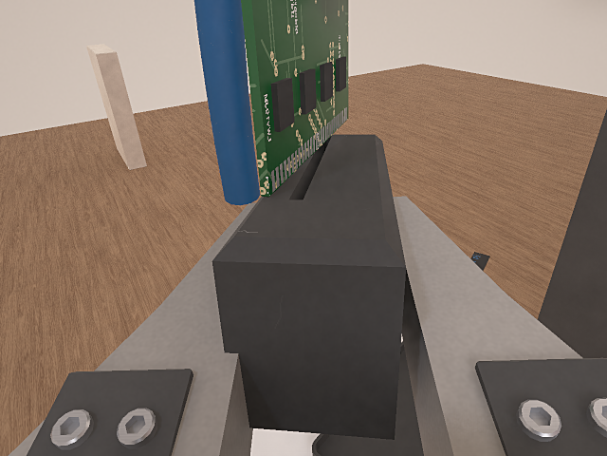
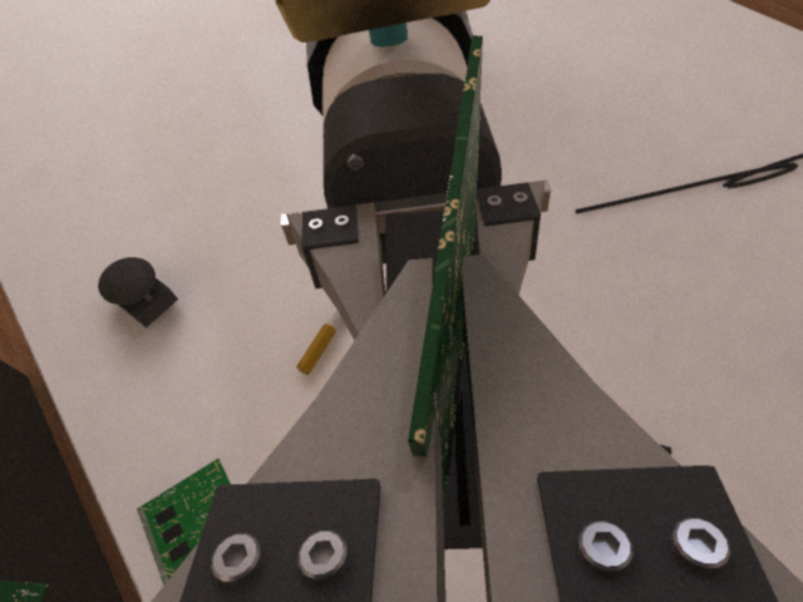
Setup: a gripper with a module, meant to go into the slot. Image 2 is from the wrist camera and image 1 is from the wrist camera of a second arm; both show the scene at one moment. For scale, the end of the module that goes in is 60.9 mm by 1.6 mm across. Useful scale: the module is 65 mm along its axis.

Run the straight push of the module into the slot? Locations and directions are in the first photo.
No. Swing the module's back end 4.4° away from the viewer, pivoting on its leading end. Roll it 10.1° anticlockwise, as seen from its back end. Then guide it straight in.
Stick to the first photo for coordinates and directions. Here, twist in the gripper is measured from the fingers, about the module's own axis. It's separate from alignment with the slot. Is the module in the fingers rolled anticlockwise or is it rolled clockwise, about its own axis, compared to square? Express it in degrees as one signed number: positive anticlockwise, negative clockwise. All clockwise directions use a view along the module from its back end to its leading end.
-10.1
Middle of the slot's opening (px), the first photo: [316, 158]
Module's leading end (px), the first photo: [316, 147]
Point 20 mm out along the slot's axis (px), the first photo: [314, 65]
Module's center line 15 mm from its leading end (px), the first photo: [314, 79]
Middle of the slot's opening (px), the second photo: [456, 382]
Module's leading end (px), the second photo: [456, 379]
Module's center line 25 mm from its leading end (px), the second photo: [455, 332]
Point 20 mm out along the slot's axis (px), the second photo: [455, 355]
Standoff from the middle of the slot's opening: 2.4 mm
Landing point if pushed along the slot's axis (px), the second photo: [456, 382]
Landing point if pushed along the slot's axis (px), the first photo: [316, 158]
